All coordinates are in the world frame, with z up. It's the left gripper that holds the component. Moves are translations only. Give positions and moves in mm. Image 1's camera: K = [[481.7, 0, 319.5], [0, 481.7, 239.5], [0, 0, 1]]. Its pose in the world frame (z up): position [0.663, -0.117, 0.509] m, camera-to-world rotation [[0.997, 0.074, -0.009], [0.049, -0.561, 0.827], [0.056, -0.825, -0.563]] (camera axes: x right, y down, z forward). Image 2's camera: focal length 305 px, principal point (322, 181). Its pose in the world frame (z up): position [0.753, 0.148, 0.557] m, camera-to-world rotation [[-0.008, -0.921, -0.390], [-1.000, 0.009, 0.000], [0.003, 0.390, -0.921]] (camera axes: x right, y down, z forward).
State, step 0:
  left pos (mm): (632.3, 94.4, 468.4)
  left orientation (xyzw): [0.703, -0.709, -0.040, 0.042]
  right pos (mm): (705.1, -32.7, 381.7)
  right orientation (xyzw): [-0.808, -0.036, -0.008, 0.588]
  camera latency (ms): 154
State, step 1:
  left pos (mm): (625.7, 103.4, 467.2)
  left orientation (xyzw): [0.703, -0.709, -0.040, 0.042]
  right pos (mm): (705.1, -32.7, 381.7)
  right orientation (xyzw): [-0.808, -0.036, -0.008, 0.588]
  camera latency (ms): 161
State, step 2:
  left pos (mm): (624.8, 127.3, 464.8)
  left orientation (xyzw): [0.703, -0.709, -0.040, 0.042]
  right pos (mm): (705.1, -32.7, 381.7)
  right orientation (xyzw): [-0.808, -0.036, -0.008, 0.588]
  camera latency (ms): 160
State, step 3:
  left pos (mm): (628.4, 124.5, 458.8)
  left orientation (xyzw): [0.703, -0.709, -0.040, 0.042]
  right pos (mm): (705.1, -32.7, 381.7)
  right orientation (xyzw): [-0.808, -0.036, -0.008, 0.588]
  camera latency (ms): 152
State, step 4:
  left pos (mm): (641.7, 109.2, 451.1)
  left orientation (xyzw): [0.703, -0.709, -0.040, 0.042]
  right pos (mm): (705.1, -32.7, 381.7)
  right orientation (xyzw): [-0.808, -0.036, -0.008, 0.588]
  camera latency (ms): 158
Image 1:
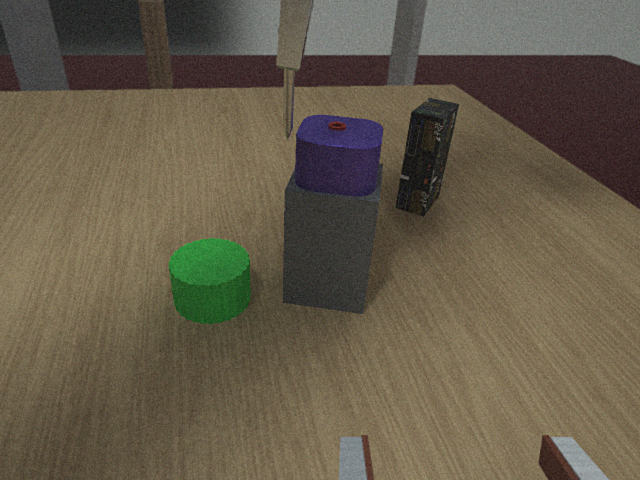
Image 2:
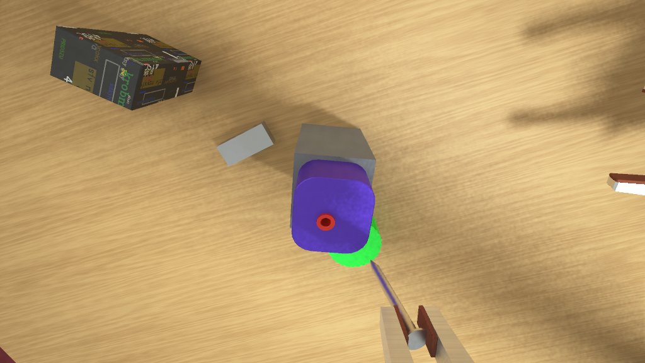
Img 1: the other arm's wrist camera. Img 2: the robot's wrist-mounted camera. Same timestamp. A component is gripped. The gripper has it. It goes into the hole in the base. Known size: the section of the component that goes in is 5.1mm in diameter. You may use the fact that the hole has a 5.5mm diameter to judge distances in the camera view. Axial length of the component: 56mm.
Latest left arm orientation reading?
[0.703, -0.709, -0.040, 0.042]
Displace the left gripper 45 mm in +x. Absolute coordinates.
(686.7, 109.2, 451.1)
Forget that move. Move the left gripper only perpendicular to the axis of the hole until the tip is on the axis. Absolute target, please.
(667.2, 135.4, 451.1)
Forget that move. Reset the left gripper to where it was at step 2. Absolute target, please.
(624.8, 127.3, 464.8)
